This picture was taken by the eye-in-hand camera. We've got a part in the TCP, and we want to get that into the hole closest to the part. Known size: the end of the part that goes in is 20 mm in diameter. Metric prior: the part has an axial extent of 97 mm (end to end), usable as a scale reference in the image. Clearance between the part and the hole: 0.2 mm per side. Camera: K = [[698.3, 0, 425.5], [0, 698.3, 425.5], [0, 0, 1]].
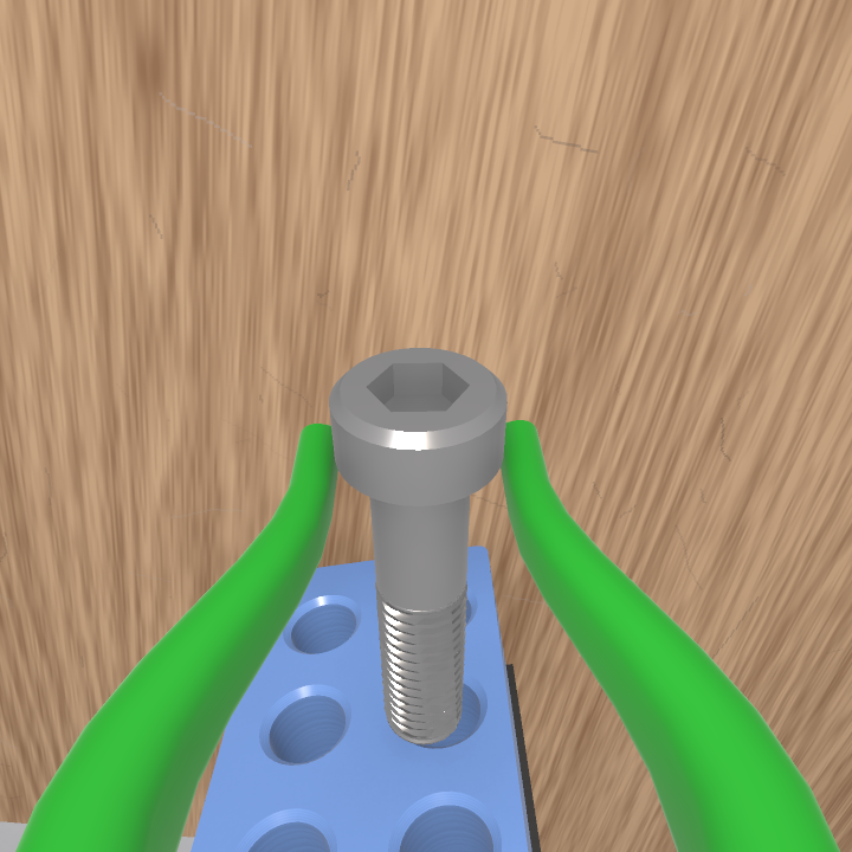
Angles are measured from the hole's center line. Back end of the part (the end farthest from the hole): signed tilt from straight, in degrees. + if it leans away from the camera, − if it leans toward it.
-8.4°
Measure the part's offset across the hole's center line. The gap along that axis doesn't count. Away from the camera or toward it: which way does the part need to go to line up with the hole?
away
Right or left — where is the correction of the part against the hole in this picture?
Right
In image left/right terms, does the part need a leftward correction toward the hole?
No
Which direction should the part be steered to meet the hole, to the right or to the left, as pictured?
It should be steered to the right.
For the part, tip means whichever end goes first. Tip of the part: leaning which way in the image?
Left
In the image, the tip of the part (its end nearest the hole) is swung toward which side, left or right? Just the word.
left
